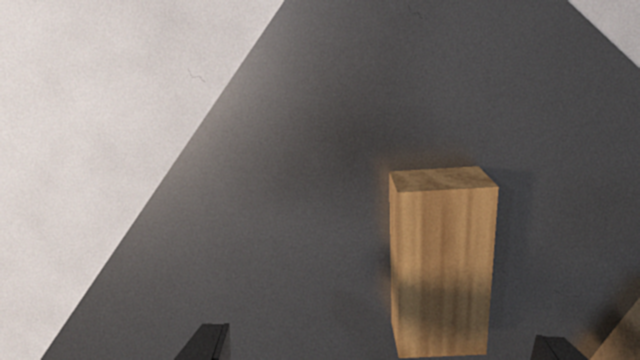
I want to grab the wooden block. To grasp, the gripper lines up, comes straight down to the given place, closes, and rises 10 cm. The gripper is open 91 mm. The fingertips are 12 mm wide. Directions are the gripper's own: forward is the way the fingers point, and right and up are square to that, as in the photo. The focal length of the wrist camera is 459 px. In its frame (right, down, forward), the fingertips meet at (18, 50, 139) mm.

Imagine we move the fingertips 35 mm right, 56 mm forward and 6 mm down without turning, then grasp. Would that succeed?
Yes.

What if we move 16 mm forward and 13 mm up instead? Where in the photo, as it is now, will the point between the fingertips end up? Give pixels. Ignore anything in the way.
(378, 279)

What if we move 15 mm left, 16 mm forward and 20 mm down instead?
(327, 357)
